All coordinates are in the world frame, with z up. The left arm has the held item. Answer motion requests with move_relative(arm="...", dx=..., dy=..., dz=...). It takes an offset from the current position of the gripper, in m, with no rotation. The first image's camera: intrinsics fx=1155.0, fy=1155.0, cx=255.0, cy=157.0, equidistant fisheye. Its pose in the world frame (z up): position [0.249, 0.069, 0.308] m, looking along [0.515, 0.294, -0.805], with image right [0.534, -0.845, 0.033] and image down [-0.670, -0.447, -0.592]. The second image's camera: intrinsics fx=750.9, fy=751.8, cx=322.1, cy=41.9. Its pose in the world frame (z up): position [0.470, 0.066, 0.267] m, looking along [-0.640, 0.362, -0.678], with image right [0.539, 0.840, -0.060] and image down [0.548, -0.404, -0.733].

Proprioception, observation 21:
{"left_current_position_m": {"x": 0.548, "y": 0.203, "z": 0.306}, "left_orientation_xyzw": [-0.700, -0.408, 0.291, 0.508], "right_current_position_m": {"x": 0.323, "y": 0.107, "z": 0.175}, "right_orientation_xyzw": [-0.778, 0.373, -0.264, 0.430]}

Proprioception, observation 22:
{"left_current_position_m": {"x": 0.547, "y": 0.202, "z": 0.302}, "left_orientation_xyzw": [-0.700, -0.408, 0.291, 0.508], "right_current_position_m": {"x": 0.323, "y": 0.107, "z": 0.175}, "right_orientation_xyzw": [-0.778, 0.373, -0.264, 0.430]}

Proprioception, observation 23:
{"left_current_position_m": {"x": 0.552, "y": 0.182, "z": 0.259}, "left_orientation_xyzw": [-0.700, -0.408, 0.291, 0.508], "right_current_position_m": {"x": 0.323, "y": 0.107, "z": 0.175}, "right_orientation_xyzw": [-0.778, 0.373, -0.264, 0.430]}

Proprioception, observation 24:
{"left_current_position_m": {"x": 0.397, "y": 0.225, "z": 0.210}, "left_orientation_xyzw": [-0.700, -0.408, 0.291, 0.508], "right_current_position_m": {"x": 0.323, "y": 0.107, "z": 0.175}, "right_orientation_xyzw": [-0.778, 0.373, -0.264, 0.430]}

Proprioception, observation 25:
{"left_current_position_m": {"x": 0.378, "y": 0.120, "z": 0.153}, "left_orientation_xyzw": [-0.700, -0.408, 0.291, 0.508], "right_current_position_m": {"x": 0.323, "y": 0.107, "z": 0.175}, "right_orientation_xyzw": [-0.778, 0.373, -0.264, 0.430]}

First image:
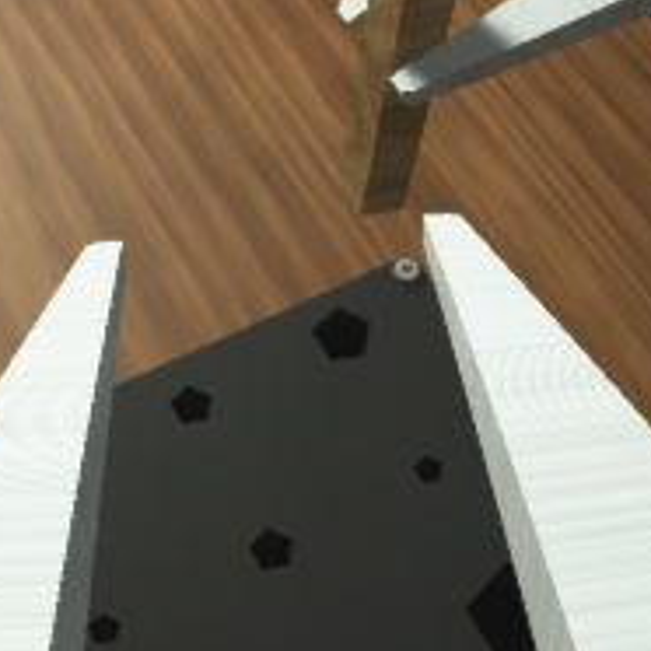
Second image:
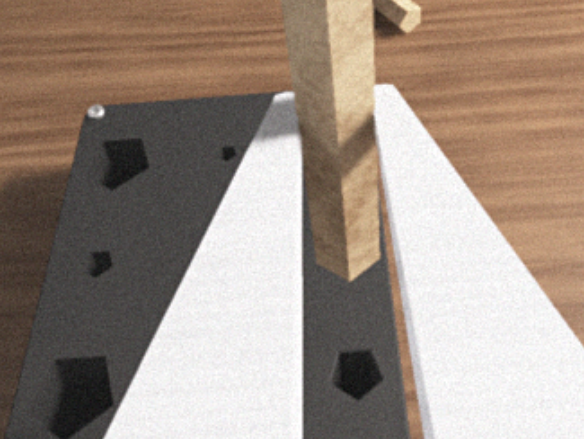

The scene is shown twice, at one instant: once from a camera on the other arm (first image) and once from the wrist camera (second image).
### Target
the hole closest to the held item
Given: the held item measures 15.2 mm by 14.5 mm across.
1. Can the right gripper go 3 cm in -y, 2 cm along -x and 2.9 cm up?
move_relative(arm="right", dx=-0.020, dy=-0.030, dz=0.029)

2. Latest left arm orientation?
[-0.700, -0.408, 0.291, 0.508]

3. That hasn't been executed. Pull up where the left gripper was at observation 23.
{"x": 0.552, "y": 0.182, "z": 0.259}

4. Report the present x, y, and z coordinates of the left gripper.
{"x": 0.378, "y": 0.120, "z": 0.153}
